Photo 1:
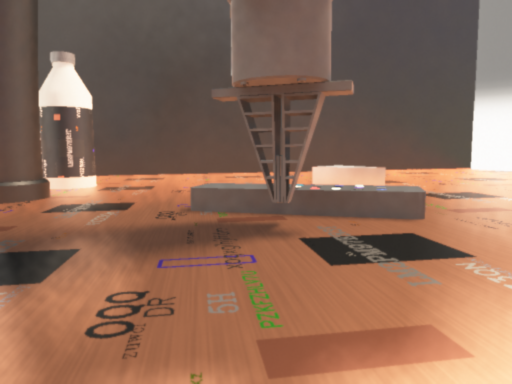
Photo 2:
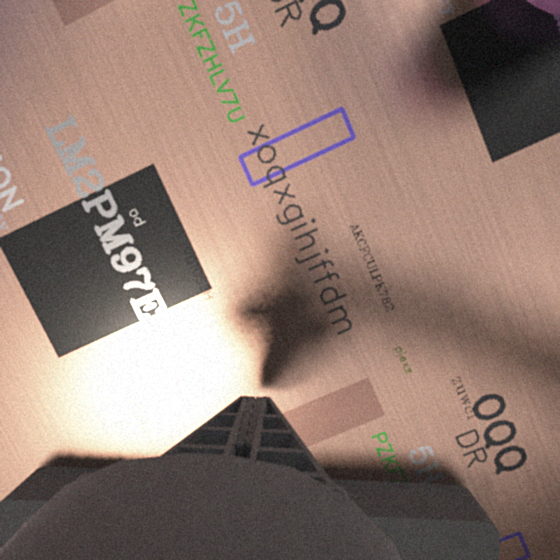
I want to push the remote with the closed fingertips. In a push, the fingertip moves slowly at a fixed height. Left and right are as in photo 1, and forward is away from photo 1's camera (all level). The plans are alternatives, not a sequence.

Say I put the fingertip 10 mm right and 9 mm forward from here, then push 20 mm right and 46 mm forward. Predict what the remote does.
It slides, and turns counterclockwise by about 10° (seen from above).

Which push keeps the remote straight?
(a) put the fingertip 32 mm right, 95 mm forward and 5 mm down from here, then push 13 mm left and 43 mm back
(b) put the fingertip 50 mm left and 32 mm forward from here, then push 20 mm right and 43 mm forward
(a)

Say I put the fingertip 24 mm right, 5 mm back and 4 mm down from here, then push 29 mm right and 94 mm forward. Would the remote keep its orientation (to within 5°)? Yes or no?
No

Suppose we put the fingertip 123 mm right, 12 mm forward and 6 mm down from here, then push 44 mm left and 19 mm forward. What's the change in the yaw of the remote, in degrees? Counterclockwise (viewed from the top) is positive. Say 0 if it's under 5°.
0

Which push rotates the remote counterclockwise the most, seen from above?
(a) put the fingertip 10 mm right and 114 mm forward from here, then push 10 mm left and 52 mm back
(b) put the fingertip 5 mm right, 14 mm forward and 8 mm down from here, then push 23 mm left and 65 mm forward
(a)

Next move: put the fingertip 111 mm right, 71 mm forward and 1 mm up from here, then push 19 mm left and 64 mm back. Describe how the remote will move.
It slides, and turns clockwise by about 25° (seen from above).
